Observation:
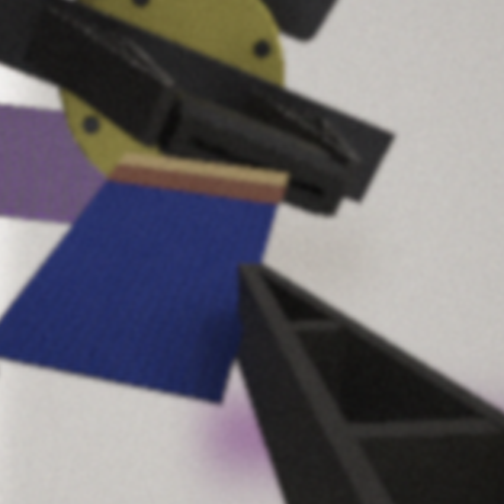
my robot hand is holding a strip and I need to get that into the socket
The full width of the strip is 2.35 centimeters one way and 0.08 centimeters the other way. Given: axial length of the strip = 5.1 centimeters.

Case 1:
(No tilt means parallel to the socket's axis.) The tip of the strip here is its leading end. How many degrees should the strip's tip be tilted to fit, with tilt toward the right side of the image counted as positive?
-17.9°
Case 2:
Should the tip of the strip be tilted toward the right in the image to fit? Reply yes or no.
no
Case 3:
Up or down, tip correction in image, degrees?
Down 9.8°
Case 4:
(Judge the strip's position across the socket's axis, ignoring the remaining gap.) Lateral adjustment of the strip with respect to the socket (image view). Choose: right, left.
Right
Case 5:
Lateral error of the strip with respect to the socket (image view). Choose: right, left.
Left
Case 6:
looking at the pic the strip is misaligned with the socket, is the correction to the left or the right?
to the right
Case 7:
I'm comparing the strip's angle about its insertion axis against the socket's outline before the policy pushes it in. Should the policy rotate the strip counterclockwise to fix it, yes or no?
No.
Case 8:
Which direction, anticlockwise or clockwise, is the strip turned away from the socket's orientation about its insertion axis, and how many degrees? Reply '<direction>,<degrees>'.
anticlockwise,19.3
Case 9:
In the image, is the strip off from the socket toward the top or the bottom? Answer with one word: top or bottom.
top
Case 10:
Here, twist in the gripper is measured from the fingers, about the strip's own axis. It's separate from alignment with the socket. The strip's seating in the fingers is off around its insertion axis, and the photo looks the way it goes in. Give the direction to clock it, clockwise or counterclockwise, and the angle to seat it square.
counterclockwise, 3.0°
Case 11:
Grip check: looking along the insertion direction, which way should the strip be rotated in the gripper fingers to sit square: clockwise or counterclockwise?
Counterclockwise
